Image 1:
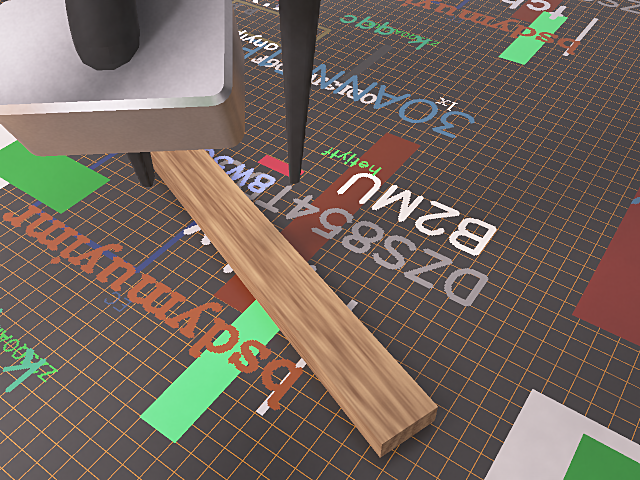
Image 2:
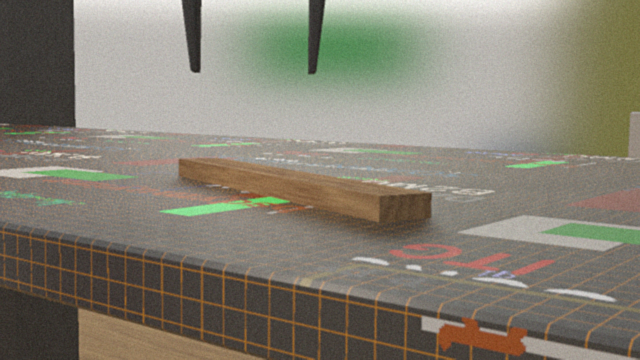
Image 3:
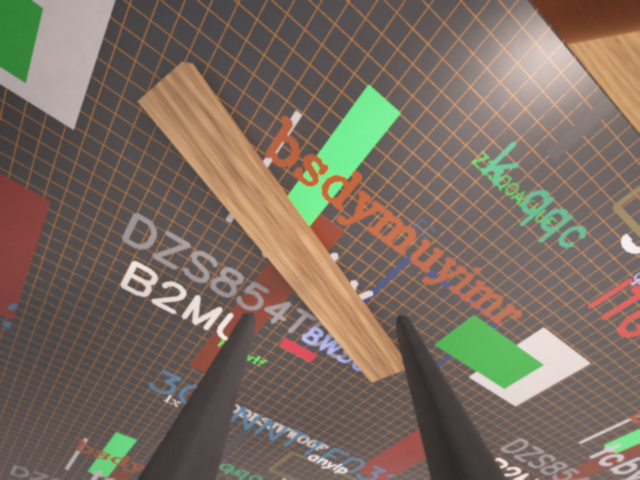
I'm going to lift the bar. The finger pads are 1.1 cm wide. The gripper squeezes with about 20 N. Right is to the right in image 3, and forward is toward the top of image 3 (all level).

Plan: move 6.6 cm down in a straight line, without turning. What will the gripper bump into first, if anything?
The bar
